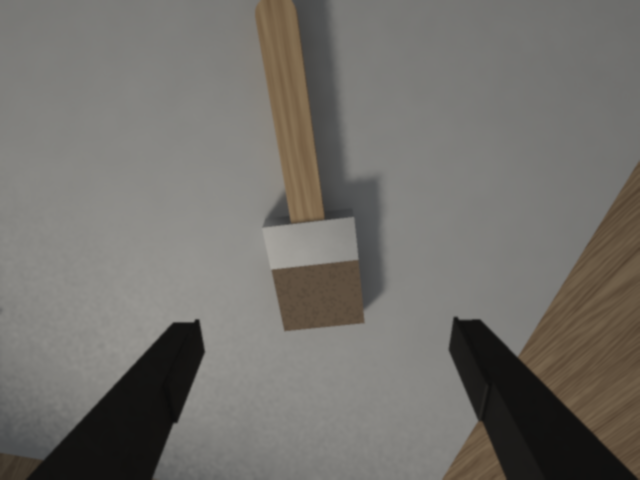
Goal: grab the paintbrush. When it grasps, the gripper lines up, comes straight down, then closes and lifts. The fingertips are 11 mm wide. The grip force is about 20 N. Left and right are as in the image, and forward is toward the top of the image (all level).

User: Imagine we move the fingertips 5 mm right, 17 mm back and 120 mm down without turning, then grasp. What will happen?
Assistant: A finger hits the paintbrush on the way in.

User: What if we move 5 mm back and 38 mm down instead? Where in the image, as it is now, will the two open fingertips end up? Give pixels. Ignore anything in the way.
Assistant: (233, 277) and (417, 275)

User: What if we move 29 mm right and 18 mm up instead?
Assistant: (309, 389) and (605, 386)

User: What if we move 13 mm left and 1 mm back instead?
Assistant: (156, 339) and (401, 337)

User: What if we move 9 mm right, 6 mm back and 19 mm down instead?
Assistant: (248, 310) and (457, 308)

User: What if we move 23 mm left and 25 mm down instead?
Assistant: (154, 284) and (356, 281)

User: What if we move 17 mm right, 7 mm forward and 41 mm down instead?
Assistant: (281, 245) and (469, 242)

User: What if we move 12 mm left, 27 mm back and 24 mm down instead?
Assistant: (198, 351) and (385, 349)

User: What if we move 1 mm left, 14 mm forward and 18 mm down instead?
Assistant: (210, 257) and (437, 254)
